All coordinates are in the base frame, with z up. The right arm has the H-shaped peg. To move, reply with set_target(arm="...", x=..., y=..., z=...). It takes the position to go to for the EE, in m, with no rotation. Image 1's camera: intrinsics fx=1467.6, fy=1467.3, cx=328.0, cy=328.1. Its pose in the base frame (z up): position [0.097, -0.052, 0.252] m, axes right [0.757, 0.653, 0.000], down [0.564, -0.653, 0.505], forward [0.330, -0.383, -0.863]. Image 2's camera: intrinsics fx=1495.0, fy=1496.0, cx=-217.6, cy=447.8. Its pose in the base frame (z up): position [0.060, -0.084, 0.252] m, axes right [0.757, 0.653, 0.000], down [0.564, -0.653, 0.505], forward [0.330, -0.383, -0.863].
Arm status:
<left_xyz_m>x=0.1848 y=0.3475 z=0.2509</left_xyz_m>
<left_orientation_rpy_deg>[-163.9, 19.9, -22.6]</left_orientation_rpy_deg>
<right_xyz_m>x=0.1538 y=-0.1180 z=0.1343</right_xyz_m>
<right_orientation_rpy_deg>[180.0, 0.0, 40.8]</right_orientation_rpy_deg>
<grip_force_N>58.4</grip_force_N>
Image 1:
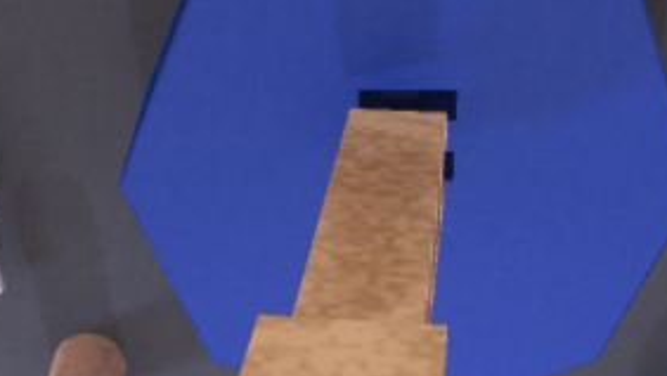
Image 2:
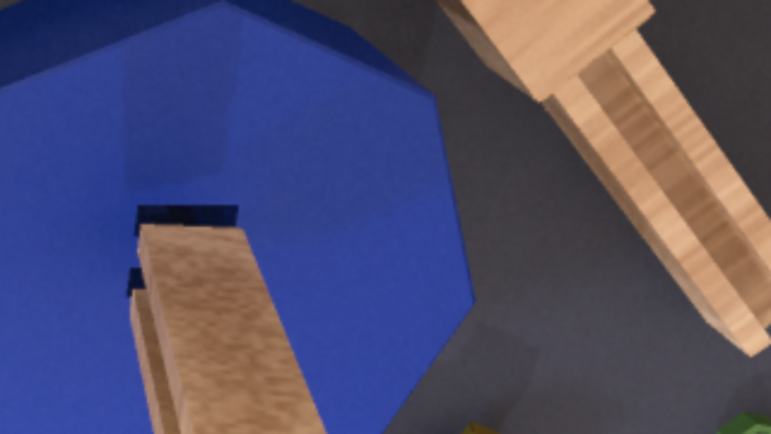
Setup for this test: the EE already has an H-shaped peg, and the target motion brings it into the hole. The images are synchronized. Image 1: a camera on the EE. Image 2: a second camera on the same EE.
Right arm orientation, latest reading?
[180.0, 0.0, 40.8]
